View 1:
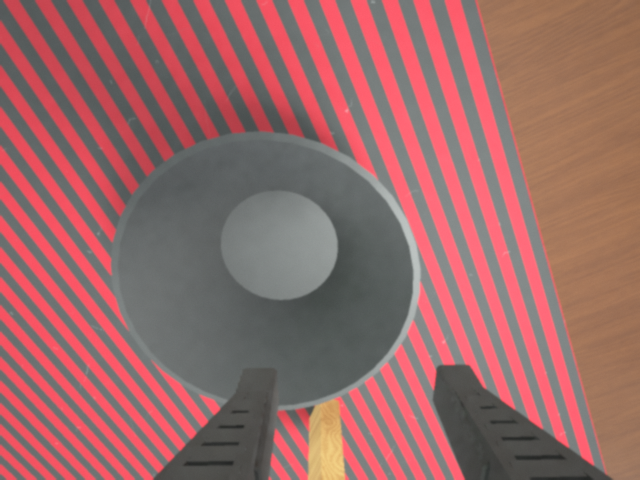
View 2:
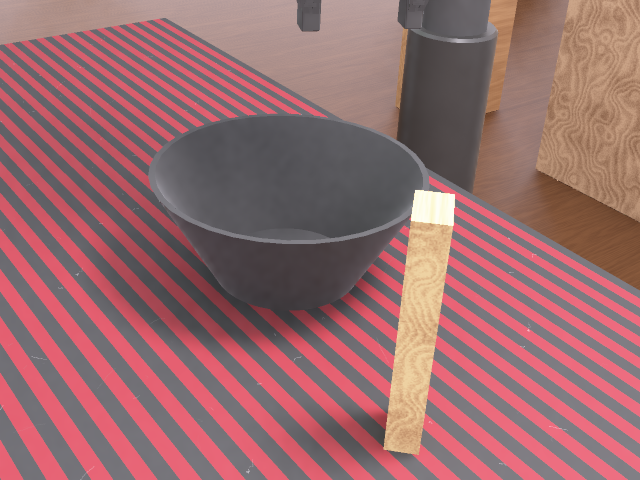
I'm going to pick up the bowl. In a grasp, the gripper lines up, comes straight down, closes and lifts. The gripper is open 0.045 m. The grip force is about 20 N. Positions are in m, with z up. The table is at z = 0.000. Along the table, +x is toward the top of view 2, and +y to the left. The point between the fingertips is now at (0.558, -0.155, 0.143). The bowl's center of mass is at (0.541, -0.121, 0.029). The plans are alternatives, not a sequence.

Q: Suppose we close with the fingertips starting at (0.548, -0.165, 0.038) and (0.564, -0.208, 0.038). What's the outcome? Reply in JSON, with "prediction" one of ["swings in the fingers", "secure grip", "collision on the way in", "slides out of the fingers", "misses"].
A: {"prediction": "swings in the fingers"}

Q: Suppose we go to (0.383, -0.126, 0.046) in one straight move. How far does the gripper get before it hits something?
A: About 0.153 m
